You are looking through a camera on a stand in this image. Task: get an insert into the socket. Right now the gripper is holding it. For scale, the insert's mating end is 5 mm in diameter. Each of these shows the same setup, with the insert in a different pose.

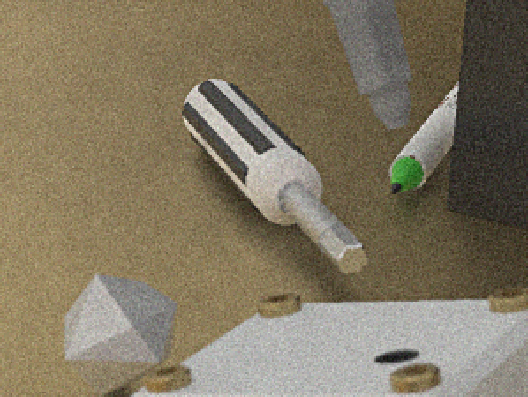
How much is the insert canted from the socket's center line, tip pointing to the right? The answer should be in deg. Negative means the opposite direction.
9

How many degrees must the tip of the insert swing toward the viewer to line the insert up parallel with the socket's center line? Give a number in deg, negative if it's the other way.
-13

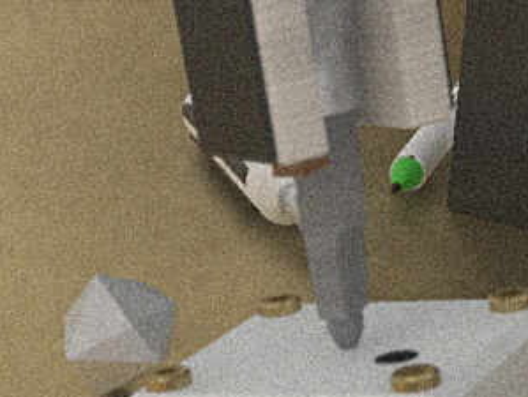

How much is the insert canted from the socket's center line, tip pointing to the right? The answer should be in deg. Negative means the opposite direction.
-2

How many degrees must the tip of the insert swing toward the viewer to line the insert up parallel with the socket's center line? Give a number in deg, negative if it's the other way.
1

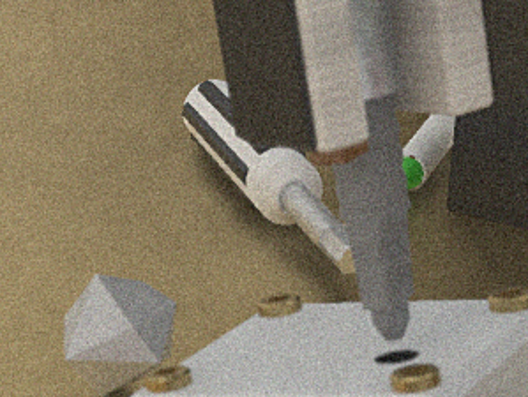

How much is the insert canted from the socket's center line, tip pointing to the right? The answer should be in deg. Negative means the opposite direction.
0

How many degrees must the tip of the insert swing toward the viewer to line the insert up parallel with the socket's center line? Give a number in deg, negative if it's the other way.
0

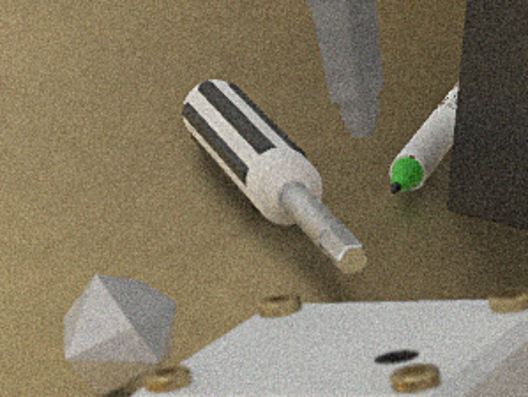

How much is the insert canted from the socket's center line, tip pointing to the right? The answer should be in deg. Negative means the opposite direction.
0

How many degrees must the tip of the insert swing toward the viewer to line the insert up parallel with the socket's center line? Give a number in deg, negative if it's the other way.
0

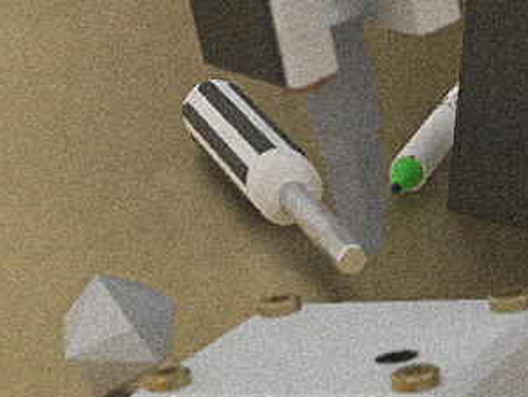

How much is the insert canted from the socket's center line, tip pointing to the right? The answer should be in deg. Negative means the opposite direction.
3

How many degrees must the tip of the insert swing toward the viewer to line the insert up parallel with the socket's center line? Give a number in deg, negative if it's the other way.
9

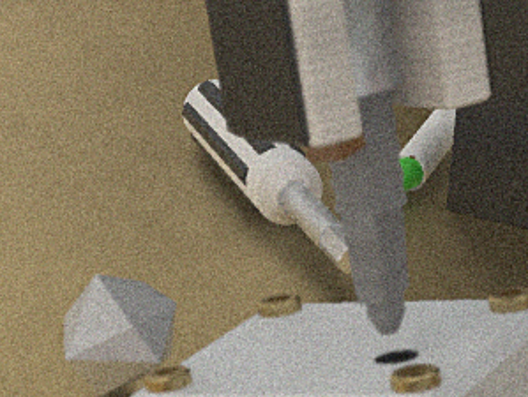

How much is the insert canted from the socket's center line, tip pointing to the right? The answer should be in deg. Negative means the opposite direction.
-1

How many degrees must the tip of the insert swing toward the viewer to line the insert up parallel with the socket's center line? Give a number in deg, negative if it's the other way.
3

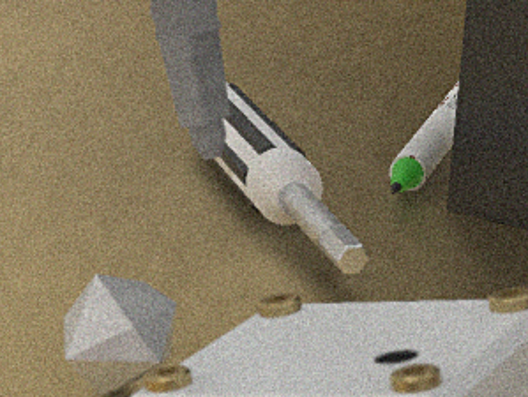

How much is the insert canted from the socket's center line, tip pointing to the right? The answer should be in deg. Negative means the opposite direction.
1

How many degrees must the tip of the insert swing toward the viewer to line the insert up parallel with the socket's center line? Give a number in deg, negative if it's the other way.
-2

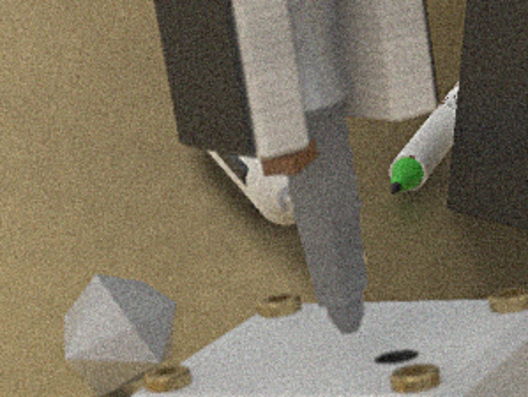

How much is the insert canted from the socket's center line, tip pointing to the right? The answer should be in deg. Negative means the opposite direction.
1

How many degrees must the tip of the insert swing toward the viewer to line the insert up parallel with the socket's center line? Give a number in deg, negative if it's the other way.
7
